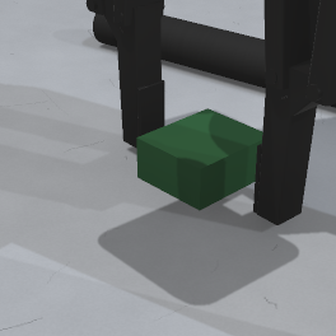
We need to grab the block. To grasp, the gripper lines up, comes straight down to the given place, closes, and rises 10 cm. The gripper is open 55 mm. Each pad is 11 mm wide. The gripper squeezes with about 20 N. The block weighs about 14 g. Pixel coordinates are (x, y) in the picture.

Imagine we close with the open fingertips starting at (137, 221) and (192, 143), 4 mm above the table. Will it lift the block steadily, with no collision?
No
